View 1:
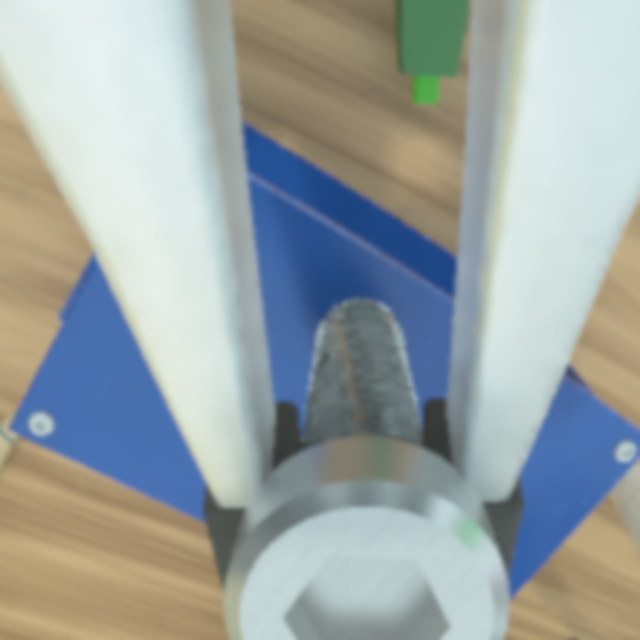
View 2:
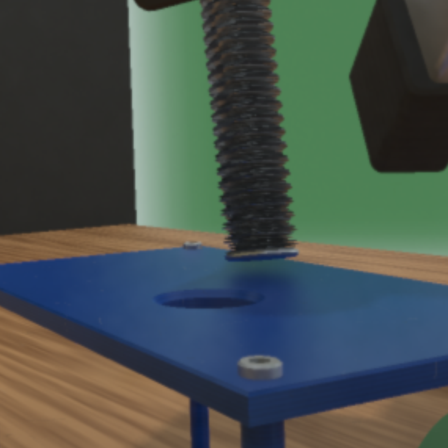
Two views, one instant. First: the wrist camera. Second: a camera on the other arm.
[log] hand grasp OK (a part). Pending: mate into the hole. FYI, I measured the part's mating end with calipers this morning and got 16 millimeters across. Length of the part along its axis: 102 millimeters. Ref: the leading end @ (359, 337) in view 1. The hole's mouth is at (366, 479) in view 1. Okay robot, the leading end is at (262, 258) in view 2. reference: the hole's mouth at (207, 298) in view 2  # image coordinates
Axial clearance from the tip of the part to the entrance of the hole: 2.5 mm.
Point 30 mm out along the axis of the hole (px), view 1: (388, 564)
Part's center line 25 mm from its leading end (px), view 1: (360, 373)
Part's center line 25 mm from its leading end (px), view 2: (249, 142)
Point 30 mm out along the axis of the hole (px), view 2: (201, 125)
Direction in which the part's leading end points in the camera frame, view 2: [0.07, 0.98, -0.21]
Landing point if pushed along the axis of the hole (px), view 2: (262, 270)
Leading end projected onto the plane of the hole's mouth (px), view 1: (358, 332)
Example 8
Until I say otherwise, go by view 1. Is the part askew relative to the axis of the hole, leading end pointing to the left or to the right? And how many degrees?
Right, 5°
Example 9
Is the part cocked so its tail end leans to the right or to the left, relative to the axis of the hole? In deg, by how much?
Left, 5°
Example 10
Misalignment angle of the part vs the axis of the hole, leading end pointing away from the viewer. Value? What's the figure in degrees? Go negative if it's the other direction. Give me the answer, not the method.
10
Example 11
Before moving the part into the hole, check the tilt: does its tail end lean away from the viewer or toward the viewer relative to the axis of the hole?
Toward
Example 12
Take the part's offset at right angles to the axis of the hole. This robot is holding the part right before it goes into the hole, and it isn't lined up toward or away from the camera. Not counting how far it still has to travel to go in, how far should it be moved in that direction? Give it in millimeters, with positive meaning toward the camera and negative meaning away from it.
-32.8 mm
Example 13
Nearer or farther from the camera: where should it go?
farther
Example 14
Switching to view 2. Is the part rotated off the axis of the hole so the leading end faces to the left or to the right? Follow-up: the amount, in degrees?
Right, 3°
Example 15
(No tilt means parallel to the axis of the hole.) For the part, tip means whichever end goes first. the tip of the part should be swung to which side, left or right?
left
